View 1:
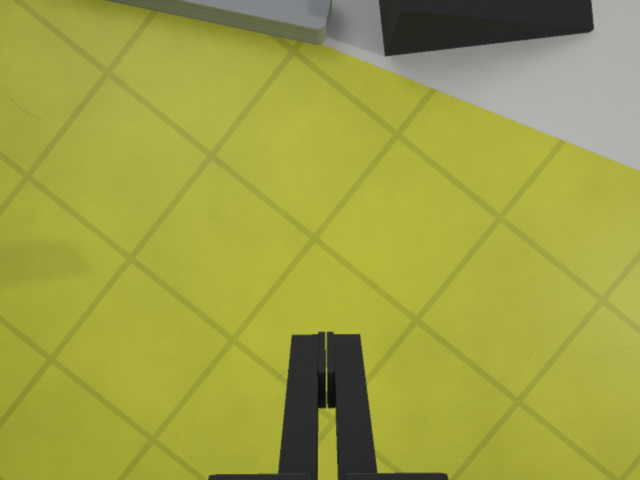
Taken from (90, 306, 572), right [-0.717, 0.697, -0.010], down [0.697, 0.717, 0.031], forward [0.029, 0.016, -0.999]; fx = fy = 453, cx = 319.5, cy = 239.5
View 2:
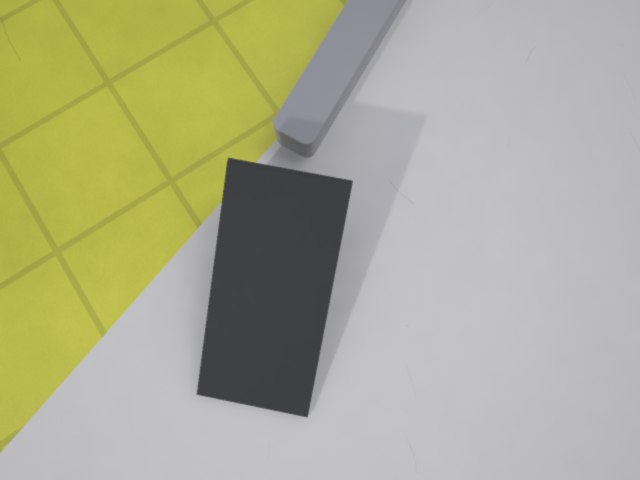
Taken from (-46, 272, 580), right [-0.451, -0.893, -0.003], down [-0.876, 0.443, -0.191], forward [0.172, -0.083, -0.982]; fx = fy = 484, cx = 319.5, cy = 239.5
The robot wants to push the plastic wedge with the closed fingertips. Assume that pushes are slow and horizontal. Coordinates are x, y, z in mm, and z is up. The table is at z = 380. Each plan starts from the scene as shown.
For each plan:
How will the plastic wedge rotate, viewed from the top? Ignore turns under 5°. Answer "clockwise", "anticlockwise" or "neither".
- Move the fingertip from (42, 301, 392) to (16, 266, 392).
clockwise
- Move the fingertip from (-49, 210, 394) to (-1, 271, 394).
anticlockwise
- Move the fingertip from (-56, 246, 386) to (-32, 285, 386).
clockwise
